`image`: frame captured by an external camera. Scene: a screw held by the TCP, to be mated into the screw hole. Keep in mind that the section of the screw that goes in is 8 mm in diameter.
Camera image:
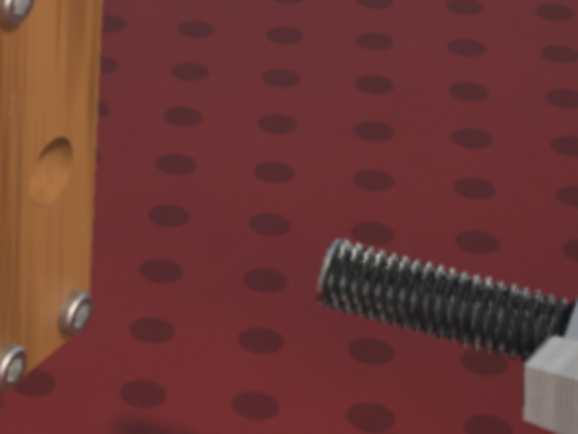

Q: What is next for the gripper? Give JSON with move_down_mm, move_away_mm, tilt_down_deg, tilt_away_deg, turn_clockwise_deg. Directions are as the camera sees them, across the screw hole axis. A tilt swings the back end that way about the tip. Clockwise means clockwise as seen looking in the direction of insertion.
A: {"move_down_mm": 0.8, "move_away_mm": 0.6, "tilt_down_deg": 6, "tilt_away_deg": -8, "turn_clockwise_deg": 0}

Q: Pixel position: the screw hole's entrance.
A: (51, 172)

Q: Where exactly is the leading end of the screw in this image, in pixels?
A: (328, 271)

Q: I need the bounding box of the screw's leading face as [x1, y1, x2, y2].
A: [315, 237, 340, 305]

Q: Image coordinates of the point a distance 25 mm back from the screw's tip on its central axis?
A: (560, 334)

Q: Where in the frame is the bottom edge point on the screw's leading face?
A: (318, 305)

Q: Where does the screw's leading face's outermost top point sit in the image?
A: (338, 237)

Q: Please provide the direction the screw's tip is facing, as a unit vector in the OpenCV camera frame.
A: [-0.85, -0.25, 0.46]

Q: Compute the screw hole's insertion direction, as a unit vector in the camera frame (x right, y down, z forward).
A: [-0.75, -0.33, 0.58]

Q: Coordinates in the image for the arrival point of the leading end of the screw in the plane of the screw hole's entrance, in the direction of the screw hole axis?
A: (51, 165)
